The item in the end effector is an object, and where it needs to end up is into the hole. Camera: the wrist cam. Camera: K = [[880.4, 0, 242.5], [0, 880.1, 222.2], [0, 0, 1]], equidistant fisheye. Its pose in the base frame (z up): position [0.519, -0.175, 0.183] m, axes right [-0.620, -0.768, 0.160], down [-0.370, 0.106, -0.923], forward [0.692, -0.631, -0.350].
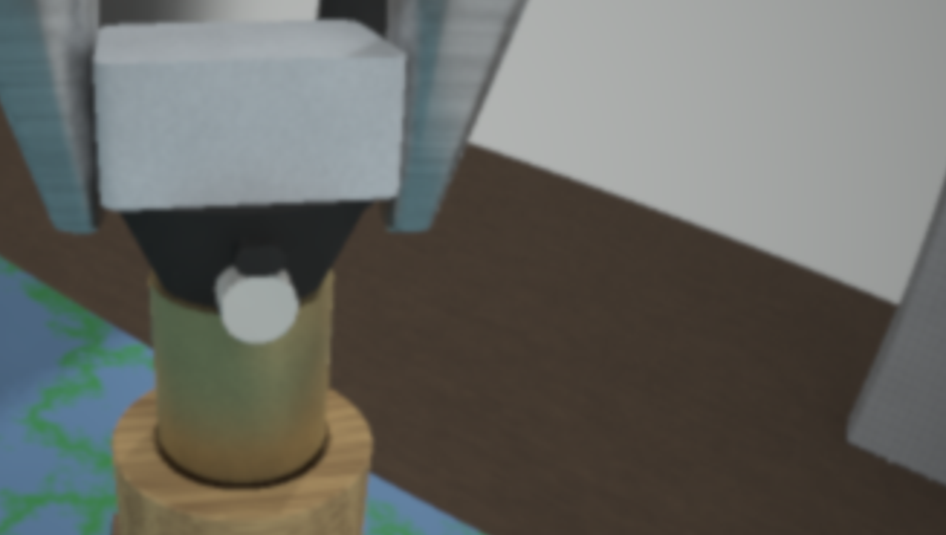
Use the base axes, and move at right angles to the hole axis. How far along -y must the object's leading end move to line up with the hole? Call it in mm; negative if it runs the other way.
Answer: -0.1

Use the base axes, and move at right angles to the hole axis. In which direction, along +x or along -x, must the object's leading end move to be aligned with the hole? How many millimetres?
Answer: 0.1 mm -x

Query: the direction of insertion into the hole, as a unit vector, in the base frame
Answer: [-0.08, -0.14, -0.99]

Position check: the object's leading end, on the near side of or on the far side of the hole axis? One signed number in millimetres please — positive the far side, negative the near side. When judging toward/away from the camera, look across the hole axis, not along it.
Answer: 0.1

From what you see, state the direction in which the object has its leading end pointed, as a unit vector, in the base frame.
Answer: [-0.08, -0.14, -0.99]

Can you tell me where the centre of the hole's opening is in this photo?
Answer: (241, 434)

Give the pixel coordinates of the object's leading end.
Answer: (241, 433)

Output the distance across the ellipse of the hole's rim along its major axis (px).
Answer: 169

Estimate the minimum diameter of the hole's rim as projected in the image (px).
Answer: 99

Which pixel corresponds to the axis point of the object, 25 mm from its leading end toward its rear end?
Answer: (241, 289)

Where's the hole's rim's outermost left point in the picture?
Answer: (156, 433)

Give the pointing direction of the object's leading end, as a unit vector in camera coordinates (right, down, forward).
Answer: [0.00, 0.93, 0.37]

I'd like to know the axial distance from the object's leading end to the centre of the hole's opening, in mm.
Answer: 0.1

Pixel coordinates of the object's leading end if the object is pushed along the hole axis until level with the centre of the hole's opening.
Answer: (241, 434)

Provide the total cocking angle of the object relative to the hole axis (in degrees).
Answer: 0
